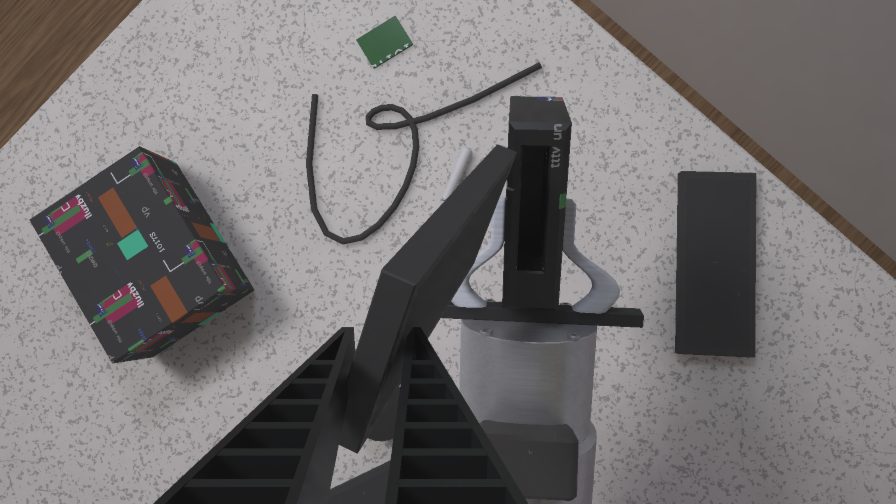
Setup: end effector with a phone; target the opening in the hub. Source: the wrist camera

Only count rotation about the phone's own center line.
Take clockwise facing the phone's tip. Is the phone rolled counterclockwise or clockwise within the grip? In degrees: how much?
counterclockwise, 19°

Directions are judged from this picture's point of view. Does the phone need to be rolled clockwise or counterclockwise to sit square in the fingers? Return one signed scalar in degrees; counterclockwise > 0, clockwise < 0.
19

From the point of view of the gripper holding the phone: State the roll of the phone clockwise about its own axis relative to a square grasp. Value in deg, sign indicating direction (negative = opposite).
19
